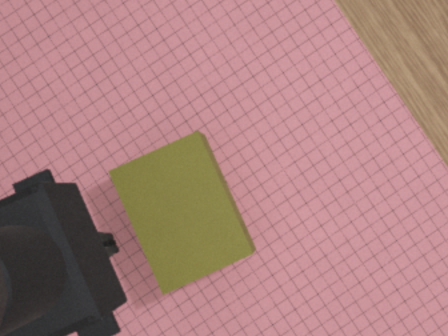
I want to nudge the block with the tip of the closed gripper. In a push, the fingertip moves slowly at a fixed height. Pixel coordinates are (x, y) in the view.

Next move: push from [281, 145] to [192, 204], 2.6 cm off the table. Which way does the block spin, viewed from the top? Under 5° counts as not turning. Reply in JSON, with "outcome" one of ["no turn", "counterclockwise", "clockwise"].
{"outcome": "no turn"}

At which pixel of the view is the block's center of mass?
[184, 211]

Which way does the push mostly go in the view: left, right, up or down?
left
